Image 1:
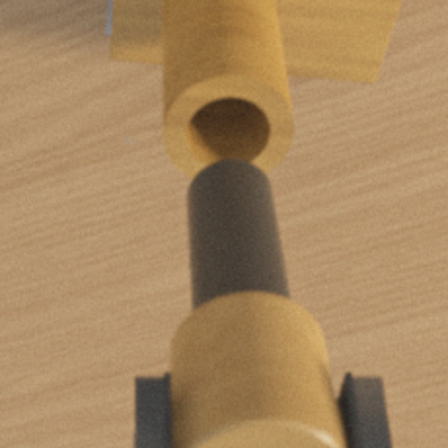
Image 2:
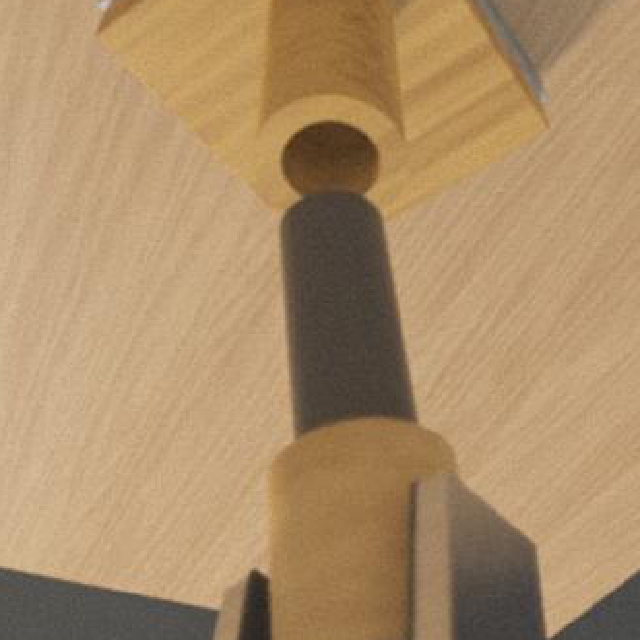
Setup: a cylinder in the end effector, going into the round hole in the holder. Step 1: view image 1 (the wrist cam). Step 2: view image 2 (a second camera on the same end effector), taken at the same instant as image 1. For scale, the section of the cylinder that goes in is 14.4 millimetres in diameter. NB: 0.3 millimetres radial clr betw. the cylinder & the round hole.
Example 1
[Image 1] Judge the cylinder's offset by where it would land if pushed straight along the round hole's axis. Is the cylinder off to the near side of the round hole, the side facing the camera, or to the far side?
far

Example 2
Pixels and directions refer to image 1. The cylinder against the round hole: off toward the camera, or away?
away

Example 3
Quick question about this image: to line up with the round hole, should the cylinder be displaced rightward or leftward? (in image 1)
It should be displaced rightward.

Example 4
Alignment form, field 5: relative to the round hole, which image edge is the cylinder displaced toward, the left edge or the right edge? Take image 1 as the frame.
Left edge

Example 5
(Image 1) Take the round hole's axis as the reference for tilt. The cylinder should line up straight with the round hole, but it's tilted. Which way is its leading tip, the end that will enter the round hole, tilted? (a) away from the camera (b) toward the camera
a
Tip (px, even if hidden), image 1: (228, 192)
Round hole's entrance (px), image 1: (228, 134)
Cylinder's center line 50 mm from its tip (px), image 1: (251, 403)
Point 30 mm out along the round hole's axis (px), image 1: (237, 250)
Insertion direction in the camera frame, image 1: [0.00, -0.79, 0.61]
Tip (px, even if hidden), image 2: (330, 222)
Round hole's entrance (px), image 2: (331, 164)
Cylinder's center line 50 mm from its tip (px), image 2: (371, 553)
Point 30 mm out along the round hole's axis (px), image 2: (331, 300)
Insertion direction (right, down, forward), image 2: [-0.07, -0.71, 0.70]
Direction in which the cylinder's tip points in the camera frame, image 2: [-0.15, -0.77, 0.62]
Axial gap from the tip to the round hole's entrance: 15 mm
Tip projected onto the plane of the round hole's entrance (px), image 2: (330, 159)
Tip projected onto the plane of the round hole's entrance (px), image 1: (224, 137)
